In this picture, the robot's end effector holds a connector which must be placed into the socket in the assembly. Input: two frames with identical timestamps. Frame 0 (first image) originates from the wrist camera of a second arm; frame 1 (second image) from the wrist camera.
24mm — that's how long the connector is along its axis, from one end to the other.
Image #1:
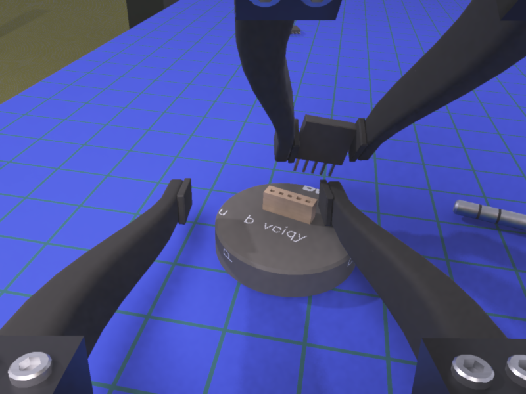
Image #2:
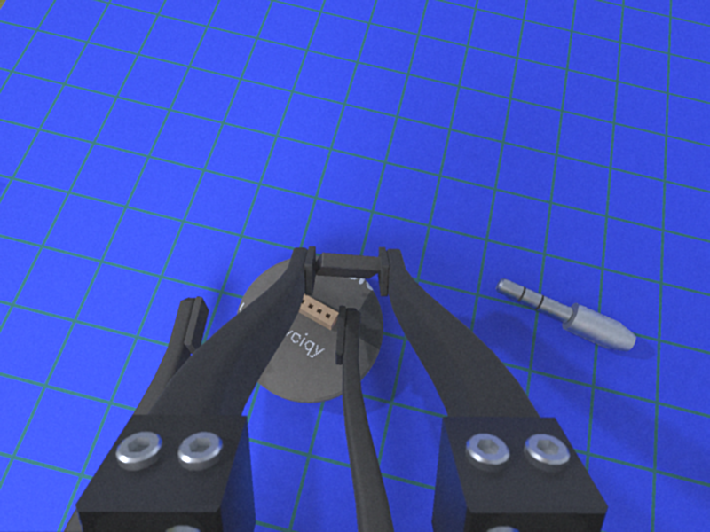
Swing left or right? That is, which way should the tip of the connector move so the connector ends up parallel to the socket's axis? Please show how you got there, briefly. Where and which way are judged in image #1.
Tip at x=311, y=172
20 mm back along its center line: x=328, y=130
If it were straight, that would be at x=318, y=125
The difference has a component of 10.5 px right
At about 2.82 px/mm, that's 10.5 / 2.82 = 3.7 mm
Its back end leans asin(3.7 / 20) = 11° that way, so its tip points left
Answer: right

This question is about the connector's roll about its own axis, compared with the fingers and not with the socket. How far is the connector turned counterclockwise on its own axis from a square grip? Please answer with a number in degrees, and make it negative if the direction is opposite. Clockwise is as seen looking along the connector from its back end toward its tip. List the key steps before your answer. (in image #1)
Across its tip, its midline runs from x=293, y=169 to x=330, y=175
Square in the fingers, that would run from x=293, y=170 to x=330, y=175
So it's rolled about 2° clockwise
Answer: -2

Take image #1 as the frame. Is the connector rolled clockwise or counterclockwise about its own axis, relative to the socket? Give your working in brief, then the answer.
Across its tip, its midline runs from x=293, y=169 to x=330, y=175
Matched to the socket, that would run from x=294, y=164 to x=329, y=181
So it's rolled about 28° counterclockwise
Answer: counterclockwise

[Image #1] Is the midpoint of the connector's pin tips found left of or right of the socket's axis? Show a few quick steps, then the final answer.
Tip at x=311, y=172, socket at x=290, y=195
Gap along the axis ≈ 3.3 mm
Pushed straight in, it lands at x=311, y=180
Its miss has a component of 18.8 px right
Scale that way ≈ 2.66 px/mm
Offset = 18.8 / 2.66 = 7.1 mm
Answer: right

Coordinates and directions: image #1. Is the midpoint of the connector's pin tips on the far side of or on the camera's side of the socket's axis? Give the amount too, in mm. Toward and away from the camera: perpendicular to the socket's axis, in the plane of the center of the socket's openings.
far side, 12.5 mm

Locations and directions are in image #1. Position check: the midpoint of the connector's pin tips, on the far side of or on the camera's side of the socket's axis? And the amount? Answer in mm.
far side, 12.5 mm

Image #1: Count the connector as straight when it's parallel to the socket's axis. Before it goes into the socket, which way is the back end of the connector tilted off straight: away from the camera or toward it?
The back end is tilted 6° toward the camera.

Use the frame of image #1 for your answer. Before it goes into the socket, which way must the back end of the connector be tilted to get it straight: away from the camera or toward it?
The back end must be tilted 6° away from the camera.
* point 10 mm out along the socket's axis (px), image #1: x=292, y=172
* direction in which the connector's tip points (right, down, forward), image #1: [-0.22, 0.72, 0.65]
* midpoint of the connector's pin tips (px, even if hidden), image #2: x=338, y=274
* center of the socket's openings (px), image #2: x=311, y=306
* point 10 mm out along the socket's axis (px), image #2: x=309, y=298
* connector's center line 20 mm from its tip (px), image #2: x=350, y=263
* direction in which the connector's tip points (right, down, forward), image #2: [-0.21, 0.18, 0.96]
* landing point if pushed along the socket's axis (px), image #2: x=338, y=276

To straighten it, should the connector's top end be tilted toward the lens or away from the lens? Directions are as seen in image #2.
Away from the lens, 9 degrees.

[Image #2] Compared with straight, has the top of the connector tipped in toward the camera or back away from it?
It has tipped 9 degrees in toward the camera.

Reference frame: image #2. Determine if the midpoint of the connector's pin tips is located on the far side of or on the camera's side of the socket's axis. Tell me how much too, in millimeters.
far side, 10.4 mm

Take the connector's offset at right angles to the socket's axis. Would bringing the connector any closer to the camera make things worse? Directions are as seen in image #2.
No

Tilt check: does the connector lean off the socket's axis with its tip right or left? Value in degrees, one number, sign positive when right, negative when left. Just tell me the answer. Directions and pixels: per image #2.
-9

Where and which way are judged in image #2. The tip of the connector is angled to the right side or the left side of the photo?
It is angled to the left side.
